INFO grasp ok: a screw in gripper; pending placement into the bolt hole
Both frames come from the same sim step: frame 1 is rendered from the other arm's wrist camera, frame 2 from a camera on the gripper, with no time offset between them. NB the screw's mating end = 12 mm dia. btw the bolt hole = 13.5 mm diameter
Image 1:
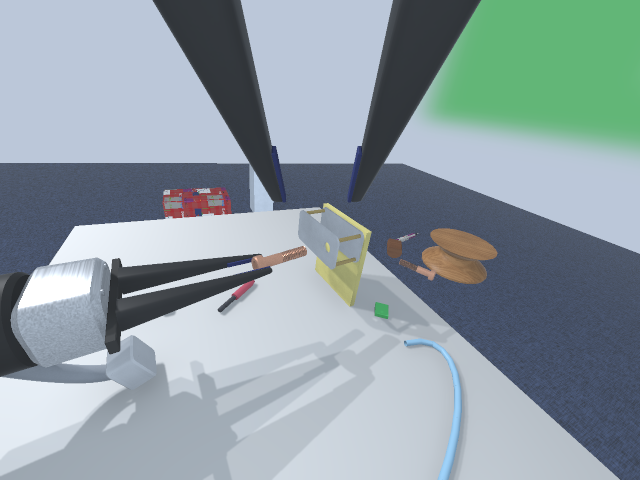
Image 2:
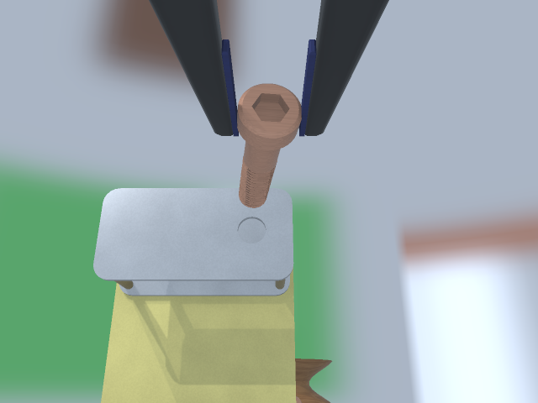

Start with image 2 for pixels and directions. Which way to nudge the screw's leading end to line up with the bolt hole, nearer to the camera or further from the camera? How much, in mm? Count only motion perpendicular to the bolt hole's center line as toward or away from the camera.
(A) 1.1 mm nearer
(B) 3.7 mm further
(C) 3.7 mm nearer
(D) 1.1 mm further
C

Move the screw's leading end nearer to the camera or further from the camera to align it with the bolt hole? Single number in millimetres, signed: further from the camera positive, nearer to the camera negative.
-3.7

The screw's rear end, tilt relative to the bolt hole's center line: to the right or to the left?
Right

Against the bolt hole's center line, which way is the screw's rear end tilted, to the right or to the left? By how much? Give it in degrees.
7° right
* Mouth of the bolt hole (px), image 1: (326, 247)
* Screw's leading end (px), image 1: (304, 250)
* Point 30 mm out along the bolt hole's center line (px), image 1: (305, 252)
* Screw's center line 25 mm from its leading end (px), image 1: (286, 256)
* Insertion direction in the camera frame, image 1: [0.85, -0.18, 0.50]
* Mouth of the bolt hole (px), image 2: (251, 230)
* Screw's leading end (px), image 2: (252, 195)
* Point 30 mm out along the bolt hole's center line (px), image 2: (249, 206)
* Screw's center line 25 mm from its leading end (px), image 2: (258, 167)
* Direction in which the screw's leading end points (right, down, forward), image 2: [-0.12, 0.39, 0.91]
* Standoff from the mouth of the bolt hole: 32.9 mm
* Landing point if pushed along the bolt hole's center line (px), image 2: (255, 222)
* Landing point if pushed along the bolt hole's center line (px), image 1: (327, 245)

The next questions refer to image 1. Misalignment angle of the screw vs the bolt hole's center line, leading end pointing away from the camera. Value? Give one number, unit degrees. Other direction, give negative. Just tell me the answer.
6

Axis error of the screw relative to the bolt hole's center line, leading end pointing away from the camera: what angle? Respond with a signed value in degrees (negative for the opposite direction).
6
